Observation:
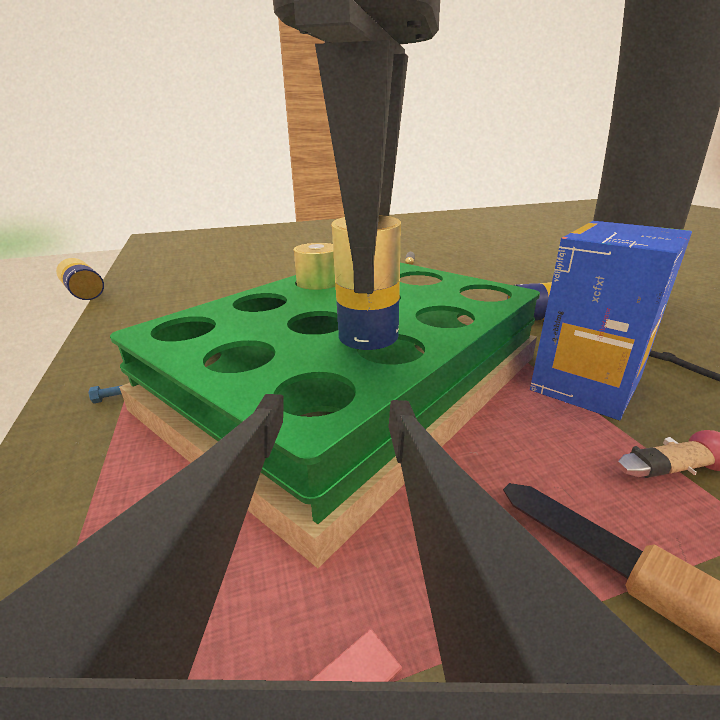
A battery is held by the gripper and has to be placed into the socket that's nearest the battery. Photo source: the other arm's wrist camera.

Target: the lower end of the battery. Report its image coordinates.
(368, 335)
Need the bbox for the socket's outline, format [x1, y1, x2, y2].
[356, 333, 425, 364]
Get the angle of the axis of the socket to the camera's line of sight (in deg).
63°
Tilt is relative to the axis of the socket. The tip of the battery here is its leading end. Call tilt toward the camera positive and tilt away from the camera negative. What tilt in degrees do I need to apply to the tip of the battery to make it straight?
+3°
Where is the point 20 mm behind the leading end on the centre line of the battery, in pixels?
(367, 301)
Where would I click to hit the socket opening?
(390, 347)
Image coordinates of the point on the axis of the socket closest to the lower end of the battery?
(390, 346)
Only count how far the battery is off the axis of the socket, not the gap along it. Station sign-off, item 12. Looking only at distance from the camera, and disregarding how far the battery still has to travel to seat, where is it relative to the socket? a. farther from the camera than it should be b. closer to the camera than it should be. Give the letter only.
a
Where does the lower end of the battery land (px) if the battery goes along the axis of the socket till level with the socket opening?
(368, 337)
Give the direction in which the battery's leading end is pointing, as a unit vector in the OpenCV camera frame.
[0.02, 0.85, 0.52]
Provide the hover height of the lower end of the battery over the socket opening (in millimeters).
1.0 mm
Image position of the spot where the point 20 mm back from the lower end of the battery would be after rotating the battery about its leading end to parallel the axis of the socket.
(368, 301)
